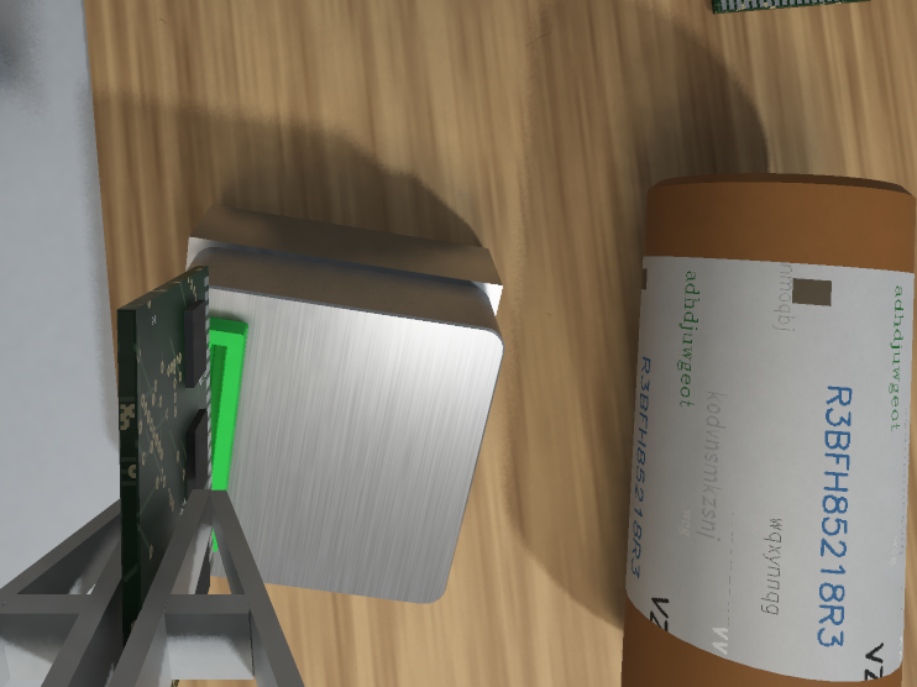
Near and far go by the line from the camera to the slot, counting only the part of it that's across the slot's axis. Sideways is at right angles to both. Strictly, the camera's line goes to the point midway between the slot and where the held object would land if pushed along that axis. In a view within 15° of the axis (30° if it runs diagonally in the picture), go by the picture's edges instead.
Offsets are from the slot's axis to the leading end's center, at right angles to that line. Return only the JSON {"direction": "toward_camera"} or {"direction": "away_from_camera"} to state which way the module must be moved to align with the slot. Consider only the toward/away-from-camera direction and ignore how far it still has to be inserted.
{"direction": "away_from_camera"}

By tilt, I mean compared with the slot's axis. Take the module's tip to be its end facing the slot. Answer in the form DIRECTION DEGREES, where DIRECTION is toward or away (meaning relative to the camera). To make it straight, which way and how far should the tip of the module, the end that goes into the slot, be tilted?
toward 17.6

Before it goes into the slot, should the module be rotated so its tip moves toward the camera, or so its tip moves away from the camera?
It should be rotated so its tip moves toward the camera.

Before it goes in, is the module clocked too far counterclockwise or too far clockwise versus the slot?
counterclockwise
